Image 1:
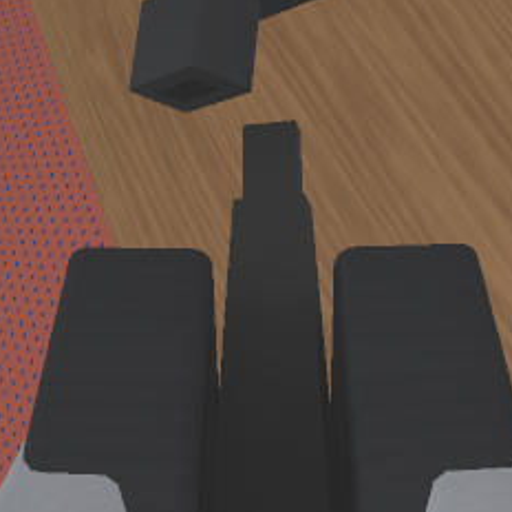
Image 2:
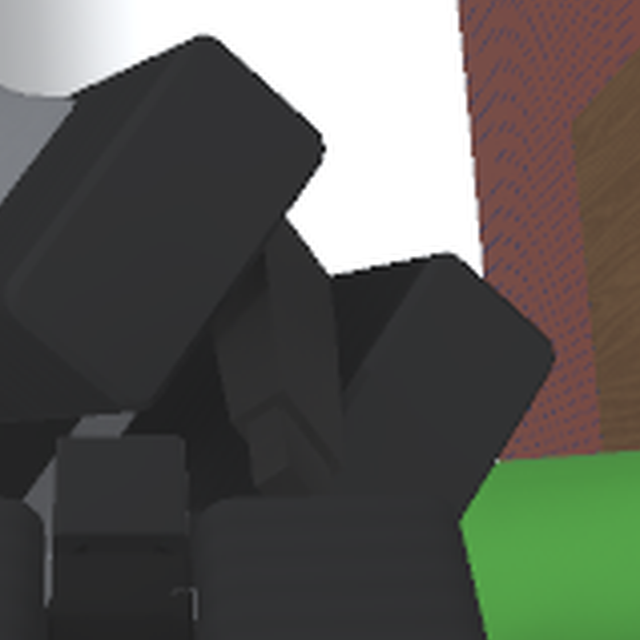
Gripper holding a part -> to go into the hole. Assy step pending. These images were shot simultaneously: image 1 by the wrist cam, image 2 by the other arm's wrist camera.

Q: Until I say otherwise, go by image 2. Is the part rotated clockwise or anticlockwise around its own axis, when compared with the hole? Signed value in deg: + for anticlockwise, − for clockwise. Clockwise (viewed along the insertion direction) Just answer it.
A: -36

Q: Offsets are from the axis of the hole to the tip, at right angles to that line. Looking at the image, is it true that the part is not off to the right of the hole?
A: No

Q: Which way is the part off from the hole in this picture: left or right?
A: right

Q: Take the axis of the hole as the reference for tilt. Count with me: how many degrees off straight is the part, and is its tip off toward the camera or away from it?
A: 7 degrees, toward the camera.

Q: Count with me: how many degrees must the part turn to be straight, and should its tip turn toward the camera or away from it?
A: 7 degrees, away from the camera.

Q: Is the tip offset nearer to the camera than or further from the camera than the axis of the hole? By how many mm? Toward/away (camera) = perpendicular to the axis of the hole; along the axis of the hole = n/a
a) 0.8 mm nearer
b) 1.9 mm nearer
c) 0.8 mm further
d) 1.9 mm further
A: c

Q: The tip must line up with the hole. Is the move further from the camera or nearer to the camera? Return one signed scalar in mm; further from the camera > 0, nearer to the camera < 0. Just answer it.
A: -0.8

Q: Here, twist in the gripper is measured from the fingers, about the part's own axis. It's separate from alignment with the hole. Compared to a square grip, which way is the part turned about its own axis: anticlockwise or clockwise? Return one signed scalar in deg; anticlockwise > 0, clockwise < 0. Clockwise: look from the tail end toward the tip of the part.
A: 12
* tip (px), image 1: (271, 127)
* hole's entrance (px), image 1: (189, 90)
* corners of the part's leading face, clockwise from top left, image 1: (242, 124), (296, 119), (301, 129), (248, 134)
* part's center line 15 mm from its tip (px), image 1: (274, 325)
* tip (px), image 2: (296, 507)
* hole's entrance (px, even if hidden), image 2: (120, 508)
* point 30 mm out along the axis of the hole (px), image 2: (119, 193)
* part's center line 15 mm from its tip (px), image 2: (276, 364)
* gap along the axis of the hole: 0.4 mm
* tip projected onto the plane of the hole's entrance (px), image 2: (297, 512)
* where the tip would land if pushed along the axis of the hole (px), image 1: (272, 121)

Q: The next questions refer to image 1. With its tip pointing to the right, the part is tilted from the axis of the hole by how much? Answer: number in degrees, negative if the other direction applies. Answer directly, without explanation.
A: -5
